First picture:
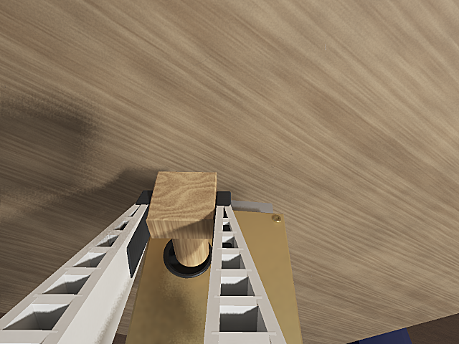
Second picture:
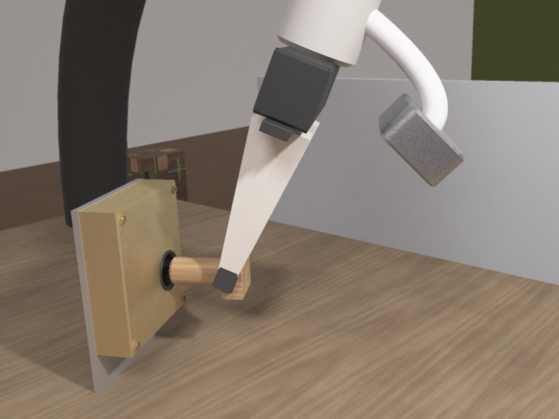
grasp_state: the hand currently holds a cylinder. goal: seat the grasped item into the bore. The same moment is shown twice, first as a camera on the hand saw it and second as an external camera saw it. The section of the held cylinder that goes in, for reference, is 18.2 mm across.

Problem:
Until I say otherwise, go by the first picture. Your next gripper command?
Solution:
Swing the cylinder's tail end 6° right, pivoting on its tip. Move the cylinder 2.2 mm left. Then slide it straight in.

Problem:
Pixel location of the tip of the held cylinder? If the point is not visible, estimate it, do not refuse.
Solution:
(192, 252)

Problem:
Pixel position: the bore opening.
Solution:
(188, 253)

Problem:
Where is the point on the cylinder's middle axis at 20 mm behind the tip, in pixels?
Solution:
(189, 232)

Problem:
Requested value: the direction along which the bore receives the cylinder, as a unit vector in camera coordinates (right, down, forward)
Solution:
[-0.12, 0.69, 0.72]

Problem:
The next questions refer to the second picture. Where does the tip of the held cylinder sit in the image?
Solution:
(172, 270)

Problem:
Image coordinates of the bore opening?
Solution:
(170, 270)

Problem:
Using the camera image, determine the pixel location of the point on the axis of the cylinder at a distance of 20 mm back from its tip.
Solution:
(201, 271)

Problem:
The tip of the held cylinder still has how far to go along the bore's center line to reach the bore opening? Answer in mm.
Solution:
3.0 mm

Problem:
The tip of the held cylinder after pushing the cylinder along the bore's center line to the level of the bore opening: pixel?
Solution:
(168, 270)

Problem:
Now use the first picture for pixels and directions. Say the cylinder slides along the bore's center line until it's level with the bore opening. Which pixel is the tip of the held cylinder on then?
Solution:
(192, 255)

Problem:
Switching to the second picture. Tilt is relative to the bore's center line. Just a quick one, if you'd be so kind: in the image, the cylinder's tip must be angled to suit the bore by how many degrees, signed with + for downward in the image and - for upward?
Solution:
-2°

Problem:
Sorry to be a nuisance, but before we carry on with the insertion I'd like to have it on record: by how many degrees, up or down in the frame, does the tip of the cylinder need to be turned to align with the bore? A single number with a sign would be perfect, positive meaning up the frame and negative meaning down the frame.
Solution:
+2°

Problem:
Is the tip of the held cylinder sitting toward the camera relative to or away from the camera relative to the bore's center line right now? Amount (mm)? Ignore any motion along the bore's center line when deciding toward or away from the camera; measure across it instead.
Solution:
Toward, 2.5 mm

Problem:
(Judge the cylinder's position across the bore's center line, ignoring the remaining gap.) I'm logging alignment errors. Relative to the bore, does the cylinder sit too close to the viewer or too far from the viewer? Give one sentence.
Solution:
It sits too close to the viewer.
